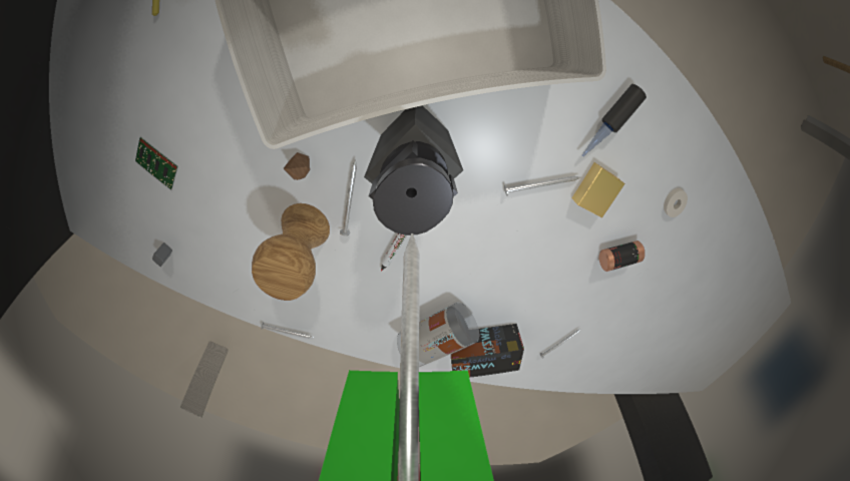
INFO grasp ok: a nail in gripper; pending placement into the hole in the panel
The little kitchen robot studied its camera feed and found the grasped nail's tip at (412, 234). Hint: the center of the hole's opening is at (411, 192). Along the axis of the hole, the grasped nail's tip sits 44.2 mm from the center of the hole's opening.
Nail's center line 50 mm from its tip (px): (408, 412)
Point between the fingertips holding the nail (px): (408, 394)
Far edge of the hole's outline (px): (411, 197)
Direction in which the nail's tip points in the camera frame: [0.00, -0.84, 0.55]
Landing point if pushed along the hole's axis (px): (413, 176)
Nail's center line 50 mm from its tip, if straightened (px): (410, 391)
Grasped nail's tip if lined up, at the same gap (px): (409, 255)
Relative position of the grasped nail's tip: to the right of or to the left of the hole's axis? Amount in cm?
Right, 0.06 cm
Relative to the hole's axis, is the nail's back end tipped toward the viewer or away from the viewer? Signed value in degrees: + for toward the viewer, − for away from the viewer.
-21.8
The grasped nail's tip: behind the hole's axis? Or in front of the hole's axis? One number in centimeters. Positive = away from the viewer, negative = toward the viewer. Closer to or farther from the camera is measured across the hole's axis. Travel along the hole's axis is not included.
-0.80
